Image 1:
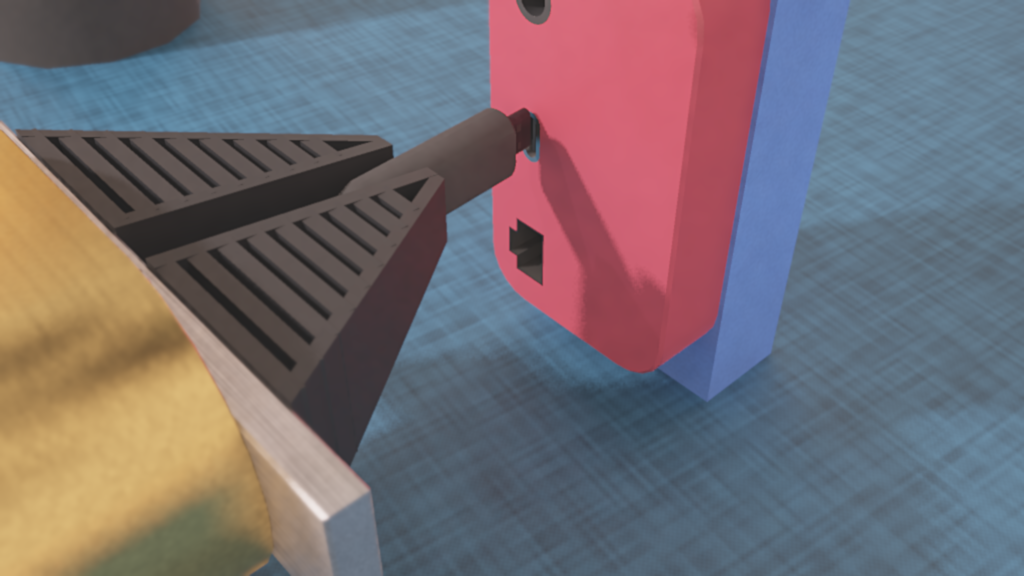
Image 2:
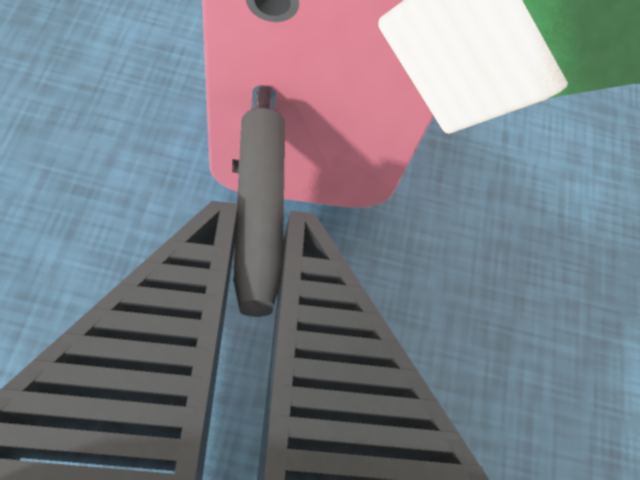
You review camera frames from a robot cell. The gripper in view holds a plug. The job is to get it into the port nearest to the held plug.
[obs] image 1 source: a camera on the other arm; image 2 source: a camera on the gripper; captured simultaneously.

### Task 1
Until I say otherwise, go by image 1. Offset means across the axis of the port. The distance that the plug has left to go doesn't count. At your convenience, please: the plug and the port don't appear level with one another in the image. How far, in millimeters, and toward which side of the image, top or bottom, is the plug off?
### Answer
Toward the top, 1.9 mm
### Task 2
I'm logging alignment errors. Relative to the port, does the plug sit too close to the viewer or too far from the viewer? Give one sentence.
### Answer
It sits too close to the viewer.
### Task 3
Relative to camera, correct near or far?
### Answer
Far
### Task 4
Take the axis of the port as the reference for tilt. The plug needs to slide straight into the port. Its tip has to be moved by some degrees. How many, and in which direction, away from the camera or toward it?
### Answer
4 degrees, toward the camera.
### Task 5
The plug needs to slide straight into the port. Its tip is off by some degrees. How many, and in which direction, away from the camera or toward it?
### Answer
4 degrees, away from the camera.
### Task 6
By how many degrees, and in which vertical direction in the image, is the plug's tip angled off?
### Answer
3° up
